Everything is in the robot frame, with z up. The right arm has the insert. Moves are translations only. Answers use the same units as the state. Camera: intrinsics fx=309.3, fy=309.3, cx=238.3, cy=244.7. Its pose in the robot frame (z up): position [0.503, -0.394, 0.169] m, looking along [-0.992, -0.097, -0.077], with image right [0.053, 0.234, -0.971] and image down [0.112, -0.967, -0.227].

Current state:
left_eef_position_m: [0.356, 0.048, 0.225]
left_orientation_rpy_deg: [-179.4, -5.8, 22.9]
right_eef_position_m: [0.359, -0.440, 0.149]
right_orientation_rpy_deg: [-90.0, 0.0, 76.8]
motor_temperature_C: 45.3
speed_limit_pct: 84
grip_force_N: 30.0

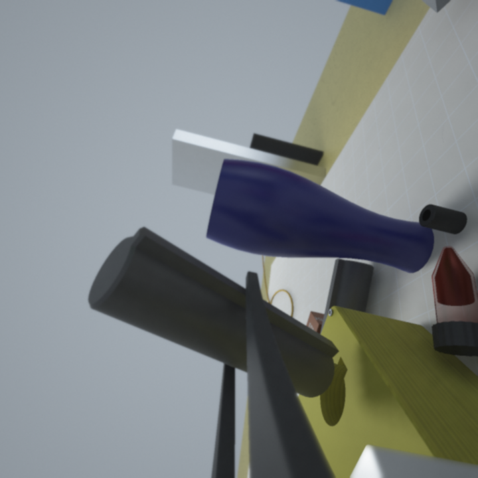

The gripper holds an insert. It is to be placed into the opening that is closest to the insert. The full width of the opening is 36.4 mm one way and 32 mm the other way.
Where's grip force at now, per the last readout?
30.0 N
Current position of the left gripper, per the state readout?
[0.356, 0.048, 0.225]
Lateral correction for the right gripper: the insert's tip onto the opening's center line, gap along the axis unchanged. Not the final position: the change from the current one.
[-0.001, -0.012, 0.000]
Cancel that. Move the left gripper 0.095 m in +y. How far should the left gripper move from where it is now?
[0.000, 0.095, 0.000]
